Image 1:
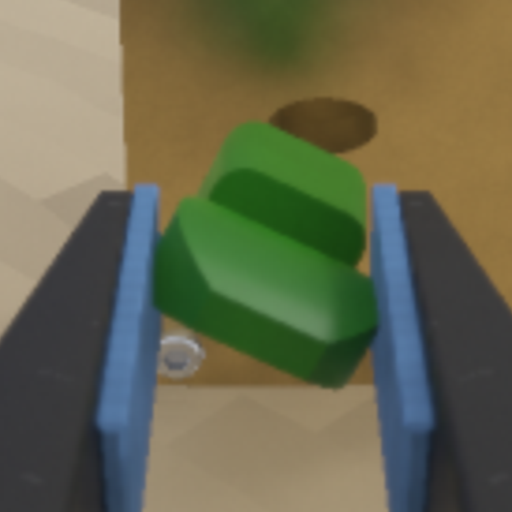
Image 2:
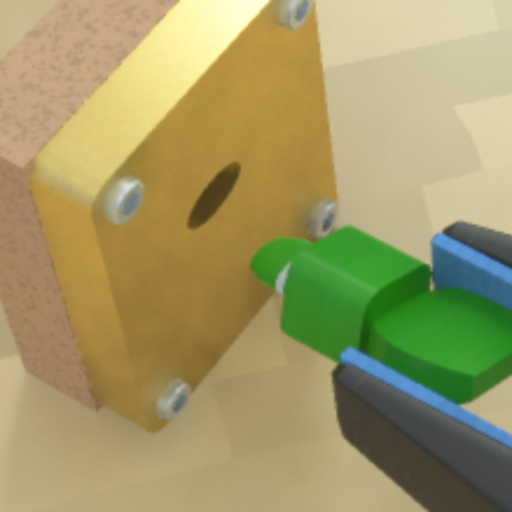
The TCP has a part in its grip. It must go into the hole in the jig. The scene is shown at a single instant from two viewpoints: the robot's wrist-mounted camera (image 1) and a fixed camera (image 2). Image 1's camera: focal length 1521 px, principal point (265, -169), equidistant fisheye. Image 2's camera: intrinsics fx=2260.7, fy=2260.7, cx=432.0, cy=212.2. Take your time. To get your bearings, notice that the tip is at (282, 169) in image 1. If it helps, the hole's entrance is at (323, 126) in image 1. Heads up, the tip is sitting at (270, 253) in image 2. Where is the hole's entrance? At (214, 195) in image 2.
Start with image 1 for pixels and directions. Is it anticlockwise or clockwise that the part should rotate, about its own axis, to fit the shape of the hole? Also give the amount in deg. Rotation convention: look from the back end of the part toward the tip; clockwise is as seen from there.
anticlockwise, 26 deg
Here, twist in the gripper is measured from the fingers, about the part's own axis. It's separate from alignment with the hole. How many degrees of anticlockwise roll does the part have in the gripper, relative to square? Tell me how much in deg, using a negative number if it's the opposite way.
-26
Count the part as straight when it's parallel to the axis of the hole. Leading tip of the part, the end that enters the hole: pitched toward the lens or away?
Away
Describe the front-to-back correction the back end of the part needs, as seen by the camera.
Leaning away from the camera
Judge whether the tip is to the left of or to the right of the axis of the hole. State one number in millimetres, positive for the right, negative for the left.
-4.8
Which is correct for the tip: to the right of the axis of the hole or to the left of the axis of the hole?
left
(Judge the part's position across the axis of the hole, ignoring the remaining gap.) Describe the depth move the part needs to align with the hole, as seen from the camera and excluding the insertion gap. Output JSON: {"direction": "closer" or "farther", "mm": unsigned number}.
{"direction": "farther", "mm": 1.7}
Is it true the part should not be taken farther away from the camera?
No
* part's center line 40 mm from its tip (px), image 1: (259, 336)
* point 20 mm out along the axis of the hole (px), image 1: (329, 209)
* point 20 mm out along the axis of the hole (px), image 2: (326, 255)
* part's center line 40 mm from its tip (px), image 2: (495, 373)
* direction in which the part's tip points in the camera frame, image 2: [-0.79, -0.39, 0.46]
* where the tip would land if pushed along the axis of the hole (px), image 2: (193, 212)
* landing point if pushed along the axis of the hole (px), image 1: (281, 115)
